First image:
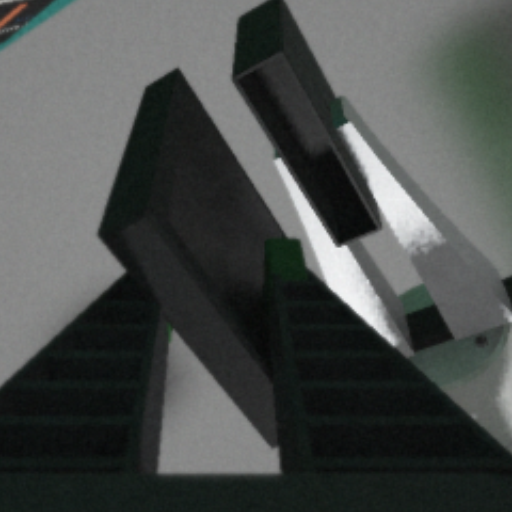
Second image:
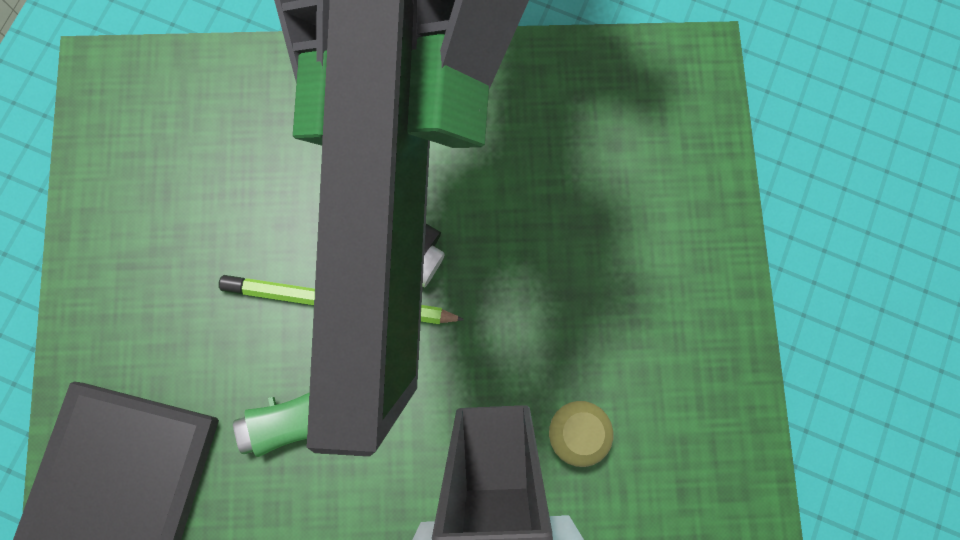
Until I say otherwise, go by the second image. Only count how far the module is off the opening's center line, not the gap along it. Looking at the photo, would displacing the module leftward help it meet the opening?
No
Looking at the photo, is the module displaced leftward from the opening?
Yes
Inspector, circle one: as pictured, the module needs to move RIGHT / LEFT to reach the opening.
Right
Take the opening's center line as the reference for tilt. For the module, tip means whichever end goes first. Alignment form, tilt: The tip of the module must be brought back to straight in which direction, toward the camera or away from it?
The tip must be brought back 4° away from the camera.
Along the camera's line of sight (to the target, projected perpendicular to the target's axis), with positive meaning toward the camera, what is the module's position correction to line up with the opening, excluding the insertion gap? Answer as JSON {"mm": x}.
{"mm": 16}
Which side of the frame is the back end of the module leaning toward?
Right
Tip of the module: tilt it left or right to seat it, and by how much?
Right by 6°
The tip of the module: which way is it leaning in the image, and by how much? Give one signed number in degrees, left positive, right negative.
6°
